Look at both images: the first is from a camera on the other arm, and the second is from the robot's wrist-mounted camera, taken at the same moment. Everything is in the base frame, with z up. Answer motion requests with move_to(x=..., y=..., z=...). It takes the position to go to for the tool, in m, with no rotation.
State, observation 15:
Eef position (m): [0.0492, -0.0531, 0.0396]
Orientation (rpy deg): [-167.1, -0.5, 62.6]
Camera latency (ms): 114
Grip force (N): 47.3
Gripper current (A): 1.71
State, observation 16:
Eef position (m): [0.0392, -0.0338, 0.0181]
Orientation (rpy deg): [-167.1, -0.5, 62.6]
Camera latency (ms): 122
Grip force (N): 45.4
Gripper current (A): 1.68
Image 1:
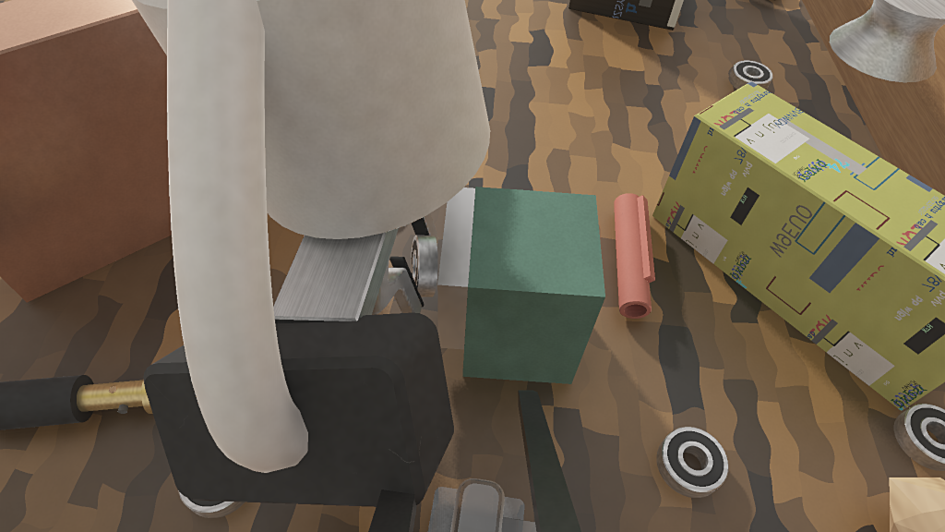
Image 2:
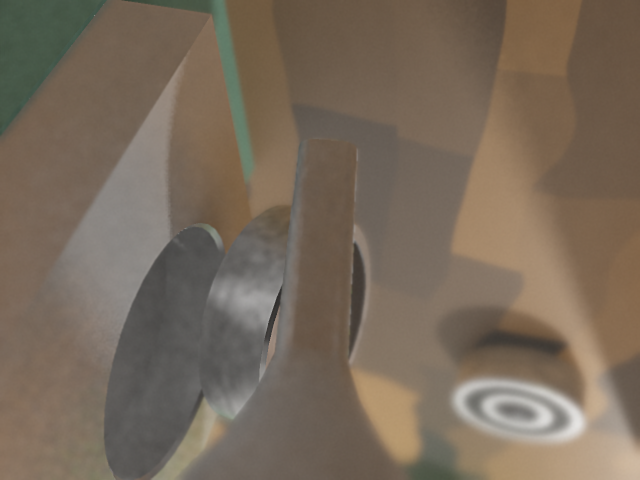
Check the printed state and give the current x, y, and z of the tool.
[0.0392, -0.0338, 0.0181]

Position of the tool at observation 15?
[0.0492, -0.0531, 0.0396]
